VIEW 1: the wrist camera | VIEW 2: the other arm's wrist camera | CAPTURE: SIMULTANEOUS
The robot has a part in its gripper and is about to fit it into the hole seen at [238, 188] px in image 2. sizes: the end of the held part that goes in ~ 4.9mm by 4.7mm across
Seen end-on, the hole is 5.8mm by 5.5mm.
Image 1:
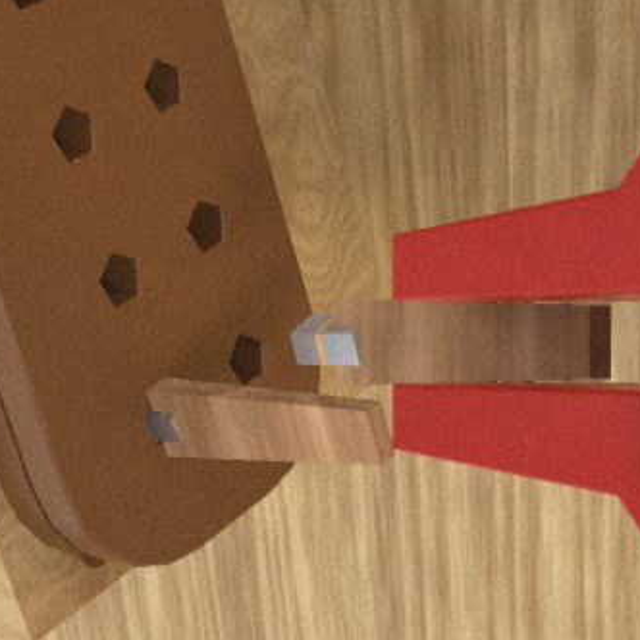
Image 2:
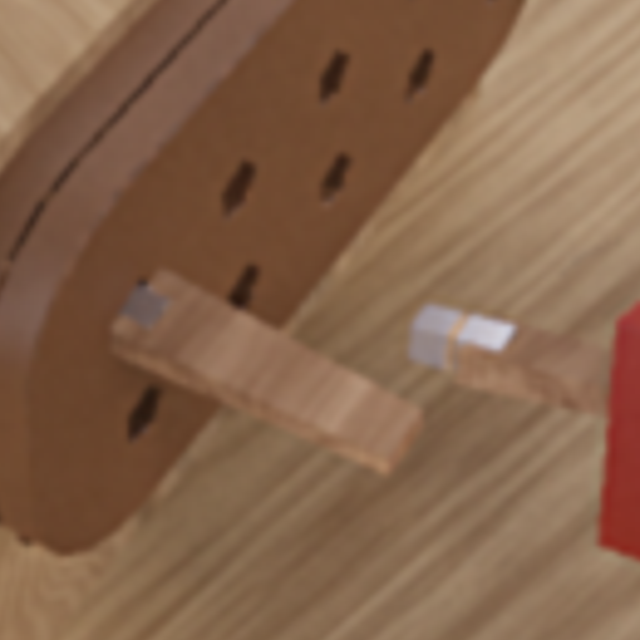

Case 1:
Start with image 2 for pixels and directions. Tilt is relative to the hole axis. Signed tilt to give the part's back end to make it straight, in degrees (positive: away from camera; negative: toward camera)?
+4°
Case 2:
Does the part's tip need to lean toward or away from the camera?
It needs to lean toward the camera.
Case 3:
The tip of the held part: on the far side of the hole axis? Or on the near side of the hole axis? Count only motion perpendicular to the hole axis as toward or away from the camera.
near side
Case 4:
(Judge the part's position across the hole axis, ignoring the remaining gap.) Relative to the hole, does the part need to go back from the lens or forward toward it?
Back from the lens, 4 mm.
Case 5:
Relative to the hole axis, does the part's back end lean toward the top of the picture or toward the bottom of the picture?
up
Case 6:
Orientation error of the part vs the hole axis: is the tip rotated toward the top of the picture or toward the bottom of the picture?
down
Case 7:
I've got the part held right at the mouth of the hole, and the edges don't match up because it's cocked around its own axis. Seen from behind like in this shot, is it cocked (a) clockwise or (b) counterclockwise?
a
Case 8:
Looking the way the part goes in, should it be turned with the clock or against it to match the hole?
Against it
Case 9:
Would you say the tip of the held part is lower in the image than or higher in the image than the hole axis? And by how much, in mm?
5 mm lower
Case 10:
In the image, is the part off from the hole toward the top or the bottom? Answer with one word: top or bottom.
bottom
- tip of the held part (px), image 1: (309,342)
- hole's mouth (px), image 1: (121,279)
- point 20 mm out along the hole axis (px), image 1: (273,276)
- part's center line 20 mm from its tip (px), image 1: (473,342)
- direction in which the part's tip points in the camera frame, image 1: [-0.44, 0.00, 0.90]
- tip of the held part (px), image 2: (420,333)
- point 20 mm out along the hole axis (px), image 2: (429,278)
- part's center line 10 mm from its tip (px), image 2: (526,362)
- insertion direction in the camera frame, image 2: [-0.86, -0.33, 0.38]
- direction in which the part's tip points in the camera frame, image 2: [-0.90, -0.15, 0.41]
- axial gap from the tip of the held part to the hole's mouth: 23 mm
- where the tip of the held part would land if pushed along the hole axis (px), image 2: (199,228)
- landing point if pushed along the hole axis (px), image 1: (133,338)
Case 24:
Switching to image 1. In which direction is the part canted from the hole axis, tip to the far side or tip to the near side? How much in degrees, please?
10 degrees to the far side
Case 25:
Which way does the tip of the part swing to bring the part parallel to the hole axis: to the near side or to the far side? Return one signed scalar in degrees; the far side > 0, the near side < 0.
-10
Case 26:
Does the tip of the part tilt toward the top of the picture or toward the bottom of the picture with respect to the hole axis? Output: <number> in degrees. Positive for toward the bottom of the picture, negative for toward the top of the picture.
+1
